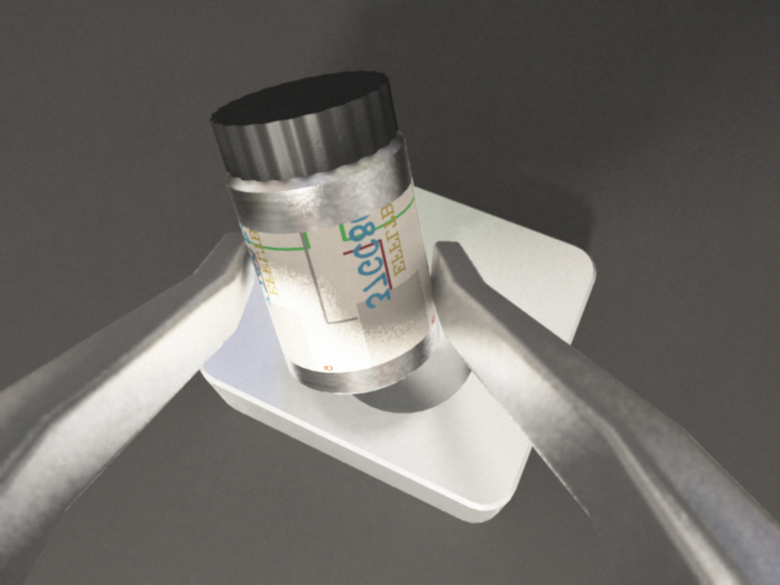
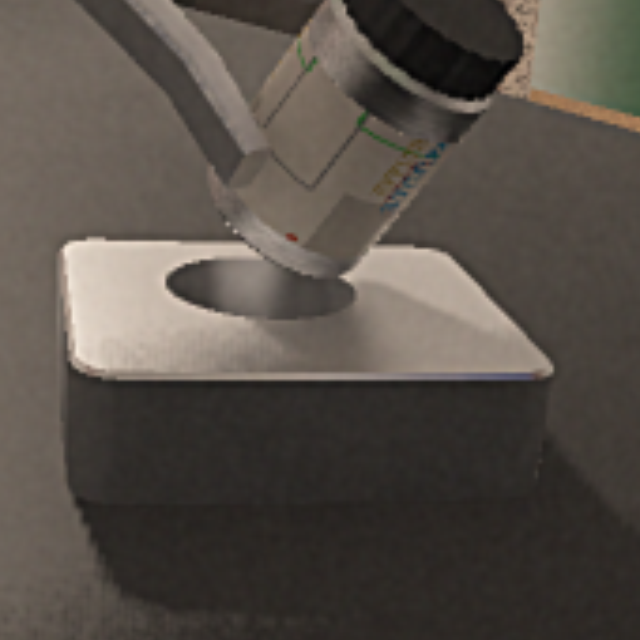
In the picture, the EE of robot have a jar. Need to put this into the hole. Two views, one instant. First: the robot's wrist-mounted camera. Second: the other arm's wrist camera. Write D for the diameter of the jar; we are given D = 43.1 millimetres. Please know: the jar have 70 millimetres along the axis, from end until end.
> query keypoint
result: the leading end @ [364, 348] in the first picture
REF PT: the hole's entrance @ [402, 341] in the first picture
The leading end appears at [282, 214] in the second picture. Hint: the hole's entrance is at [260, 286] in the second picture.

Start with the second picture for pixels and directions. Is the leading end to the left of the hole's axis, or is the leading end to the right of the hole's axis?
Right

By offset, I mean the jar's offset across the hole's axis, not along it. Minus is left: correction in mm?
-3.7 mm

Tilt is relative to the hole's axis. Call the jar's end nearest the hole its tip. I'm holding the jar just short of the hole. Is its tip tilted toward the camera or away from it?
Away from the camera.

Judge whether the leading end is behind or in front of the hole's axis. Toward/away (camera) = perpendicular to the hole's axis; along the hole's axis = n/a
Behind

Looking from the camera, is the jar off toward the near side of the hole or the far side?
Far side

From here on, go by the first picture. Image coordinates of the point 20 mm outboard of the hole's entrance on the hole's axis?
[402, 313]

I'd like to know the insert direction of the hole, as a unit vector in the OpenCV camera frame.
[0.03, 0.45, 0.89]

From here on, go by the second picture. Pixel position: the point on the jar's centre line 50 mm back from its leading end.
[397, 64]

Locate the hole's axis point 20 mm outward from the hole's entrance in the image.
[267, 204]

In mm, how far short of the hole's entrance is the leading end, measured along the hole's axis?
14.5 mm

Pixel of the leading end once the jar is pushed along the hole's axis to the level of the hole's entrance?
[277, 271]

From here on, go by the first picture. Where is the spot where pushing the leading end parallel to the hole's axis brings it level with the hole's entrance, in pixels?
[367, 366]

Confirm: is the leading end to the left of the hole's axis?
Yes

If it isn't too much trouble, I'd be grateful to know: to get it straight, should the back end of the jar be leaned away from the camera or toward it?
Toward

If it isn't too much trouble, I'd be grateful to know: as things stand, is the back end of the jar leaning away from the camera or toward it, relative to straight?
Away
